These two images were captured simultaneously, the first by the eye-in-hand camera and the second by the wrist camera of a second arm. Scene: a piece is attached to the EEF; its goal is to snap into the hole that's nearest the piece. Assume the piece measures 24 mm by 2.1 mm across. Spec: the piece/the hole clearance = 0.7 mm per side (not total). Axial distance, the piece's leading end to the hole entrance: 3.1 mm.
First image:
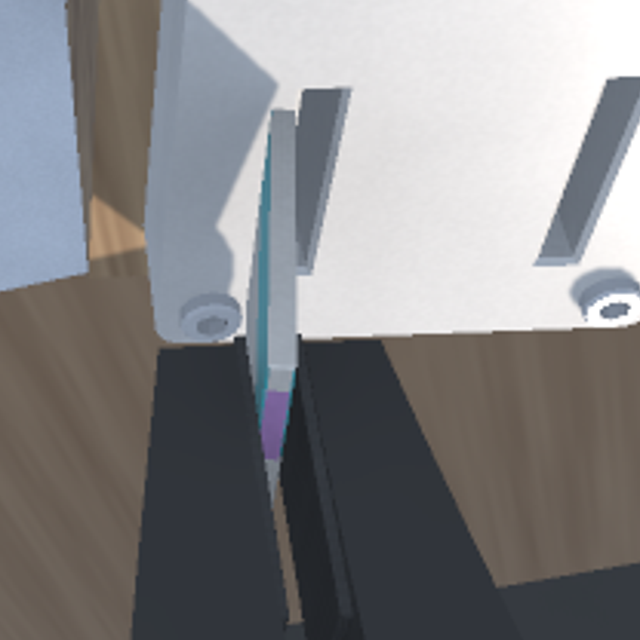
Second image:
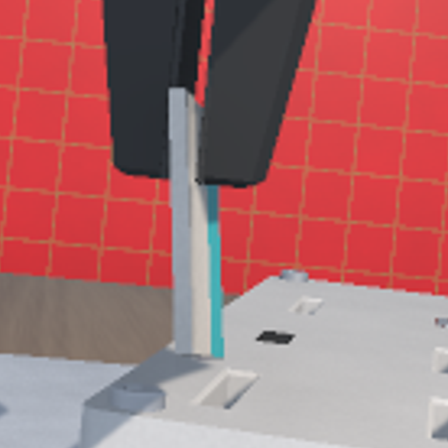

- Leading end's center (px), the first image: [269, 211]
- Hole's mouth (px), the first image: [305, 188]
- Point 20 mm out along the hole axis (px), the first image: [339, 361]
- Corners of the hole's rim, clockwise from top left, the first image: [303, 94], [344, 92], [306, 271], [270, 273]
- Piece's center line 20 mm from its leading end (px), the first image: [267, 364]
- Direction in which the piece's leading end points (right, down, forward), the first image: [0.13, -0.68, 0.72]
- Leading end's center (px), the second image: [200, 357]
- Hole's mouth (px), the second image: [227, 387]
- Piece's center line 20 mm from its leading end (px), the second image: [196, 198]
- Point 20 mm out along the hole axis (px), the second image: [244, 226]
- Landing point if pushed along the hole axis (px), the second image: [198, 382]
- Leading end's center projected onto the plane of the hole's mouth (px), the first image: [265, 186]

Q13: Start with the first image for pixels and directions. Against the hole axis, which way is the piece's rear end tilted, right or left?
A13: Left

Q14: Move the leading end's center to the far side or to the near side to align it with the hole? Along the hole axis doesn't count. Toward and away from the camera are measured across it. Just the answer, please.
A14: Far side

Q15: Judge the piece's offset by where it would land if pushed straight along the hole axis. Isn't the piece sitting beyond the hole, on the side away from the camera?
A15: No

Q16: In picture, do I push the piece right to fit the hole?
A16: Yes

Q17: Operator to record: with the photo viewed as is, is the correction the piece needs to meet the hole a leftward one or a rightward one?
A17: Rightward

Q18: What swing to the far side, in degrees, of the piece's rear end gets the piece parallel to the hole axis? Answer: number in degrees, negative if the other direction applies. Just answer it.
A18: 11

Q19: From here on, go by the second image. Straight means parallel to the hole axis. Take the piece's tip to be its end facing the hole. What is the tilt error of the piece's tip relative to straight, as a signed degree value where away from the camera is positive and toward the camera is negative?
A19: -10°

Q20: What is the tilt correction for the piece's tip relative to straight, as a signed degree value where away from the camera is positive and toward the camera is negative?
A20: +10°

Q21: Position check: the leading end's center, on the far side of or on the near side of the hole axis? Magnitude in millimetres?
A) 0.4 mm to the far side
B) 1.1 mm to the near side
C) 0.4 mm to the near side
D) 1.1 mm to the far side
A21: D
